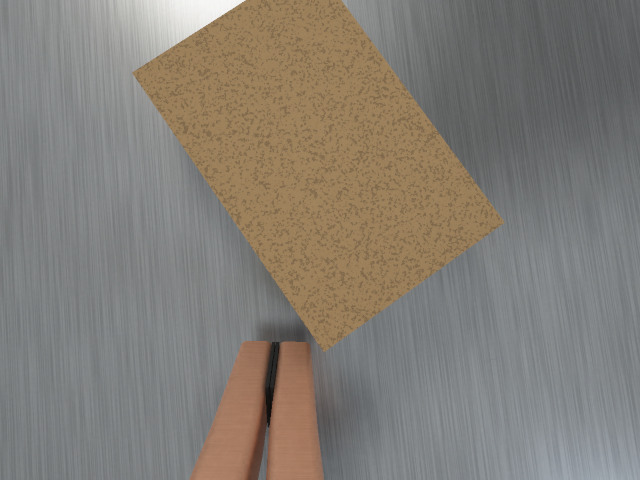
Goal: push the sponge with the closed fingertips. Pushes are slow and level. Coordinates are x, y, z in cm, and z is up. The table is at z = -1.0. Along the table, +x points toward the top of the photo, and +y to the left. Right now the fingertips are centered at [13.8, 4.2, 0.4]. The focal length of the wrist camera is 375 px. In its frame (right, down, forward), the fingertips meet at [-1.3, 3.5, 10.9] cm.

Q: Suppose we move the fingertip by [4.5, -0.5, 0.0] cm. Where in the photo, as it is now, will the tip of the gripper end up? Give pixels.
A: [294, 206]

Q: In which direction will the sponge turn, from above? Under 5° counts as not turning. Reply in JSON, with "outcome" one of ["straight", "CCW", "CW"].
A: {"outcome": "CCW"}
